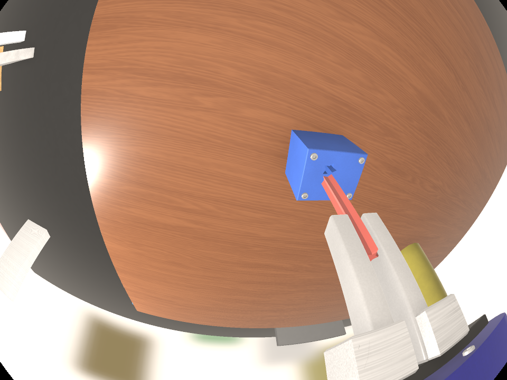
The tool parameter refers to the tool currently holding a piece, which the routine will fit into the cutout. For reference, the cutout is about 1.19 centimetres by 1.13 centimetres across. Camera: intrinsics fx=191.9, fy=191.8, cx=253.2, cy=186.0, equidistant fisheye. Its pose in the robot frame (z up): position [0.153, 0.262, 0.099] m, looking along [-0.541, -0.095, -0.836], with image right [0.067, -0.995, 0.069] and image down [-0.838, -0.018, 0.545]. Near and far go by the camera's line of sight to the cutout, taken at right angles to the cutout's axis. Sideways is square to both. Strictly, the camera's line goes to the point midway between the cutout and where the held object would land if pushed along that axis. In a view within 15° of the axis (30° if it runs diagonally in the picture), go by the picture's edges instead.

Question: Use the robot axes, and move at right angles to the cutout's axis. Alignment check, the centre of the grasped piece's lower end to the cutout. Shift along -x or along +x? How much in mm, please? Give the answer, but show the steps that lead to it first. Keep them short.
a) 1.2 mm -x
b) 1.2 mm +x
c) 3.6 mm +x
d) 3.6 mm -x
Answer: Move right ≈ 5.8 mm, along [0.74, -0.67, 0.00]
Move to the far side ≈ 1.0 mm, along [-0.67, -0.74, 0.00]
x: 5.8 × 0.74 + 1.0 × -0.67 = 3.6 mm
So: c
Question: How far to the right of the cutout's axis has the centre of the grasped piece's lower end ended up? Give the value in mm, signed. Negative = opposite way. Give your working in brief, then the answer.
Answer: Tip at [327, 179], cutout at [329, 170]
Gap along the axis ≈ 8.7 mm
Pushed straight in, it lands at [323, 173]
Its miss has a component of 7.5 px left
Scale that way ≈ 1.3 px/mm
Offset = 7.5 / 1.3 = 5.8 mm
So: -5.8
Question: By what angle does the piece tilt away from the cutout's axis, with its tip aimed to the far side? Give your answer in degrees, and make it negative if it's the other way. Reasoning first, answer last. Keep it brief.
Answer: If it were straight, the piece would be seen about 40° from end-on
It's seen about 36° from end-on
Its tail end leans 40 - 36 = 4° to the near side, so its tip points to the far side
So: 4
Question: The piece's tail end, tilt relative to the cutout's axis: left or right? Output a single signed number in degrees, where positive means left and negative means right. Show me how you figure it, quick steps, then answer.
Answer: Tip at [327, 179]
50 mm back along its center line: [355, 227]
If it were straight, that would be at [360, 228]
The difference has a component of 3.2 px left
At about 1.86 px/mm, that's 3.2 / 1.86 = 1.7 mm
Its tail end leans asin(1.7 / 50) = 2° that way, so its tip points right
So: 2
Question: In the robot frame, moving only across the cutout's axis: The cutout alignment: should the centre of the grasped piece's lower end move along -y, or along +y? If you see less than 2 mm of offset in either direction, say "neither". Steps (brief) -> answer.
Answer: Move right ≈ 5.8 mm, along [0.74, -0.67, 0.00]
Move to the far side ≈ 1.0 mm, along [-0.67, -0.74, 0.00]
y: 5.8 × -0.67 + 1.0 × -0.74 = -4.6 mm
So: -y
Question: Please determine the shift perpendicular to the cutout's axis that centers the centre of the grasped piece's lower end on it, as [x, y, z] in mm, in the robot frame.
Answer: [3.6, -4.6, 0.0]
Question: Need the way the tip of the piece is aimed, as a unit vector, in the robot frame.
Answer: [-0.02, -0.07, -1.00]
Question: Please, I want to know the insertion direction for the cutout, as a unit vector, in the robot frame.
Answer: [0.00, 0.00, -1.00]
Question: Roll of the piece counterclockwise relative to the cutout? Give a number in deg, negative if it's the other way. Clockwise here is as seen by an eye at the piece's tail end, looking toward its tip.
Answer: 0
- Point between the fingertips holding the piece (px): [350, 222]
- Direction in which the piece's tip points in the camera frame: [0.00, -0.53, 0.85]
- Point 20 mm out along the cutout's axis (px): [340, 184]
